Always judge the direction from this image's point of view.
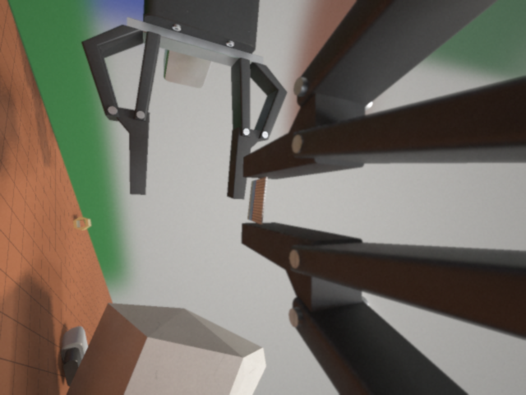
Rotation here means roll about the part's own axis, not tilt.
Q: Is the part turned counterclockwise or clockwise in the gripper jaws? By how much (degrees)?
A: clockwise, 5 deg
